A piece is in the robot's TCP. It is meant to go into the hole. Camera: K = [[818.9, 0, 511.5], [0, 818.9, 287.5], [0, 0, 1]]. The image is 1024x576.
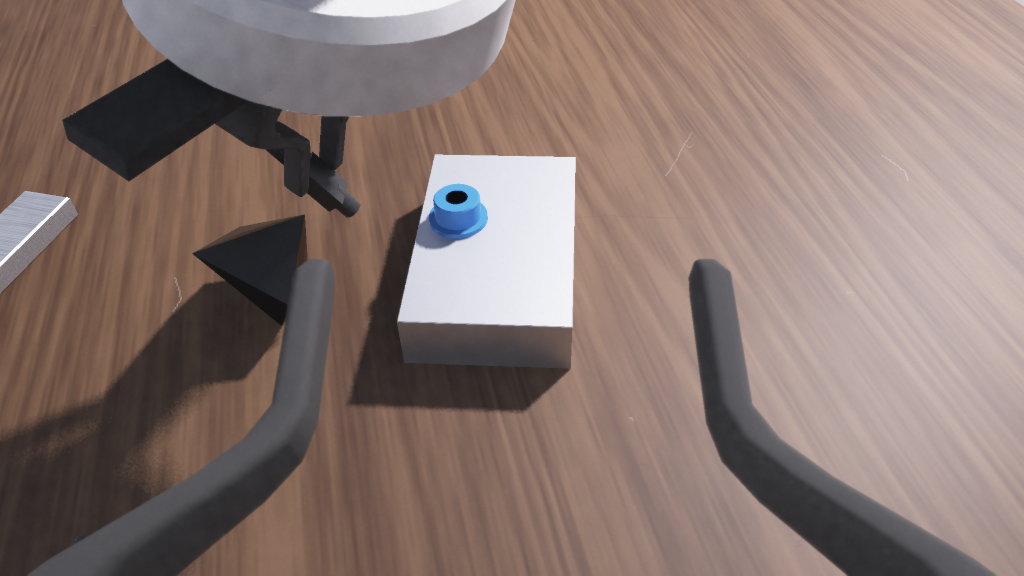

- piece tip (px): (353, 209)
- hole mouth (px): (456, 197)
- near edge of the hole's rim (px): (458, 204)
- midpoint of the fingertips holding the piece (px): (313, 177)
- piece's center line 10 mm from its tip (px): (329, 189)
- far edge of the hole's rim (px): (455, 190)
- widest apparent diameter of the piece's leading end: 20 px
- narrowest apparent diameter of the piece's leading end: 9 px
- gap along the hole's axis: 2.9 mm
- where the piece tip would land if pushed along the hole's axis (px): (354, 217)
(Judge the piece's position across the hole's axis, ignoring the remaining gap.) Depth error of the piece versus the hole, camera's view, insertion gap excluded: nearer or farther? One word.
nearer
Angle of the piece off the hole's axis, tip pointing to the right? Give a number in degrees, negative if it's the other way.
34
